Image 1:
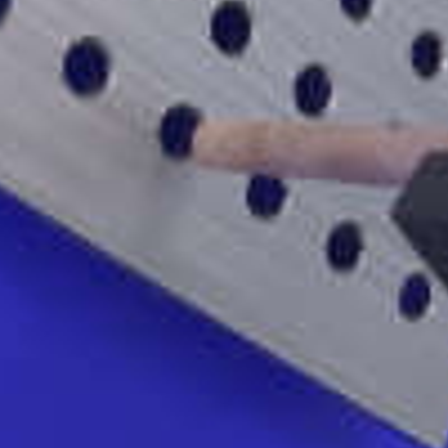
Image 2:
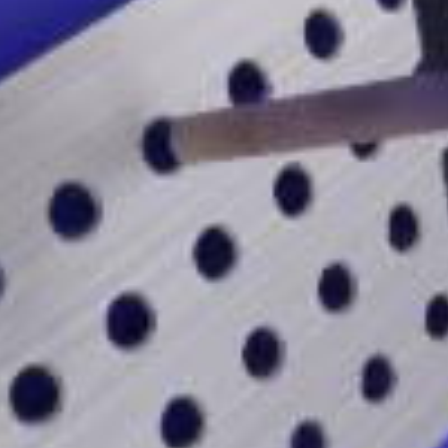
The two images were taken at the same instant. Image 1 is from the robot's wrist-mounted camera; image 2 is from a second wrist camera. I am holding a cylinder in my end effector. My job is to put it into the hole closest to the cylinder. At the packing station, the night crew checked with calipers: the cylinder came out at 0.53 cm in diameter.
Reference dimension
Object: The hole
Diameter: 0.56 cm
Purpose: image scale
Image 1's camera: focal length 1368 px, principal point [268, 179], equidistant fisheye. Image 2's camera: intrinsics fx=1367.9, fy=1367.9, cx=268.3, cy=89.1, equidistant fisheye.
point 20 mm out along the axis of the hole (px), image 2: [292, 140]
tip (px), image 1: [213, 145]

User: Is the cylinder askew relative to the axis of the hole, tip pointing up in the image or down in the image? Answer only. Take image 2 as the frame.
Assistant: down
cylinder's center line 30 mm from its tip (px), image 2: [402, 106]
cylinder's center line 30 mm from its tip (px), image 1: [396, 157]
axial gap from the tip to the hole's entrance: 5.4 mm
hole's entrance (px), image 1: [184, 134]
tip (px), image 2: [190, 139]
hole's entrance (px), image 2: [167, 146]
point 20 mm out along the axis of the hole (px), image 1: [300, 134]
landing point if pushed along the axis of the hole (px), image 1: [184, 145]
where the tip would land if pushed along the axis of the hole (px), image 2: [159, 141]

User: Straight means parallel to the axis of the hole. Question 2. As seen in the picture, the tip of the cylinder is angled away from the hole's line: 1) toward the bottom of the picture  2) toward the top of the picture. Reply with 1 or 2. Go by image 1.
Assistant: 2

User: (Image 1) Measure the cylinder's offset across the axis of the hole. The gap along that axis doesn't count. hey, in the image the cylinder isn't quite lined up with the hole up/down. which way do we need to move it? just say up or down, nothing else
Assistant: up

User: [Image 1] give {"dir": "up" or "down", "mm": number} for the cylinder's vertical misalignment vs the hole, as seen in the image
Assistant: {"dir": "down", "mm": 1.2}
